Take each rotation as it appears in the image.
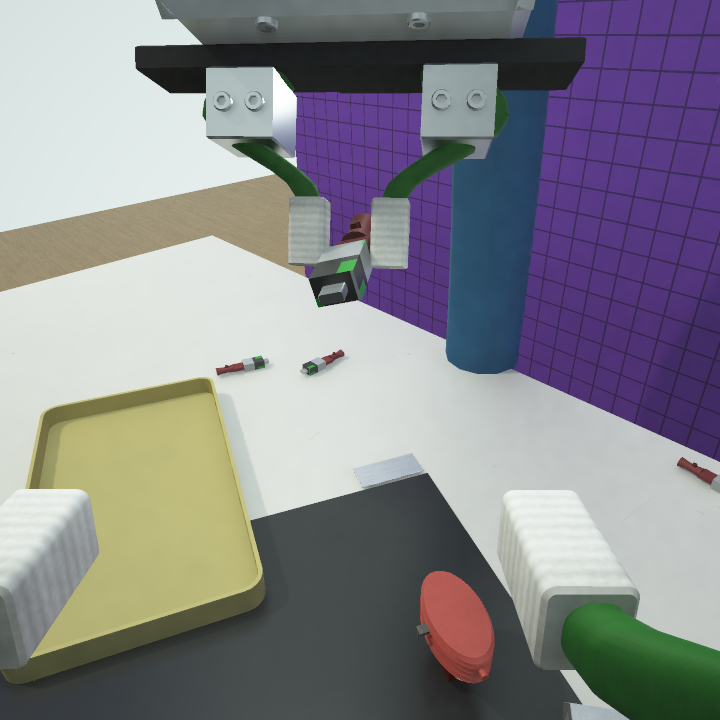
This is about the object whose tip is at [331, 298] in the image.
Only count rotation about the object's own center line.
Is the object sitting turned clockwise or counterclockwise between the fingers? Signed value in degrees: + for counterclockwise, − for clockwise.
14
